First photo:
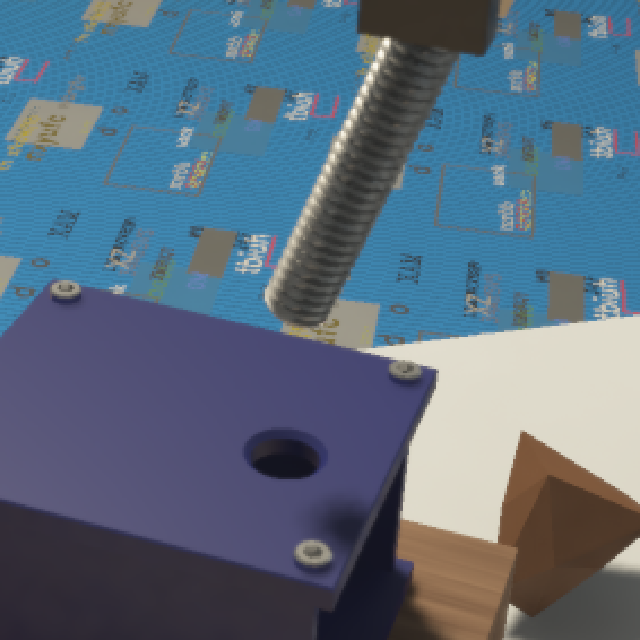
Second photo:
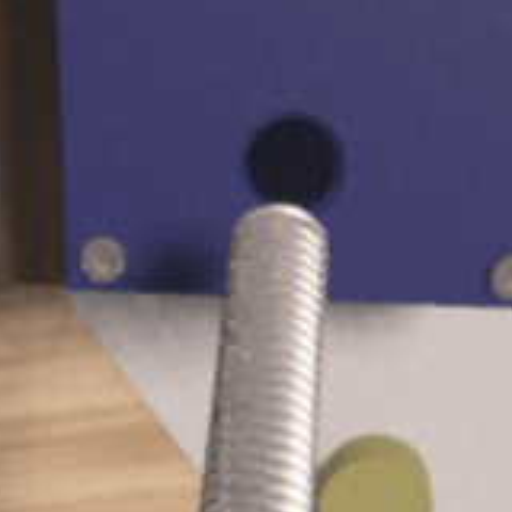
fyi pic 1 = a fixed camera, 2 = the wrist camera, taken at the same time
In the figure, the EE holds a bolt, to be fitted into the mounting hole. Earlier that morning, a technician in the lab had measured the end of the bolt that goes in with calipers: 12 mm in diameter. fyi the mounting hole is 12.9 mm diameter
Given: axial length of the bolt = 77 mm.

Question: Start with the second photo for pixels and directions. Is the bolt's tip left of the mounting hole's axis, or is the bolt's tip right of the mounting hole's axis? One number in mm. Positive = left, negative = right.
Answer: 1.6
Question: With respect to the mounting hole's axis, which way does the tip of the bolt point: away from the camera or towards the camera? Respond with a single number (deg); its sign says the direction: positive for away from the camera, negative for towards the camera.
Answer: -18
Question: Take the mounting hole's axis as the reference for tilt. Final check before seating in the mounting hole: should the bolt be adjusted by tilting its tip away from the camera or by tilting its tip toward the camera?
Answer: It should be adjusted by tilting its tip 18° away from the camera.
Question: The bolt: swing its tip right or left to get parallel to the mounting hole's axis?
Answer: Left
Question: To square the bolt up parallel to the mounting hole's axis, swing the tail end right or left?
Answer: Right
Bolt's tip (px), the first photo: (295, 306)
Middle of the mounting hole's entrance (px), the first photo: (285, 453)
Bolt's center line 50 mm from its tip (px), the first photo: (407, 77)
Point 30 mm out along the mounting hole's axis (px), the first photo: (297, 312)
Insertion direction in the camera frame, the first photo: [-0.07, 0.88, 0.47]
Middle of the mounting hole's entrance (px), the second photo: (290, 168)
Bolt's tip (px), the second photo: (279, 244)
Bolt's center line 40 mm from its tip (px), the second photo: (258, 482)
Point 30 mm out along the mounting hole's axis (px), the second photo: (292, 238)
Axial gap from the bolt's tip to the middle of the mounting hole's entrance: 32.0 mm
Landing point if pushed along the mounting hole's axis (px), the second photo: (279, 168)
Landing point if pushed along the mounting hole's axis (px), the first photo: (282, 458)
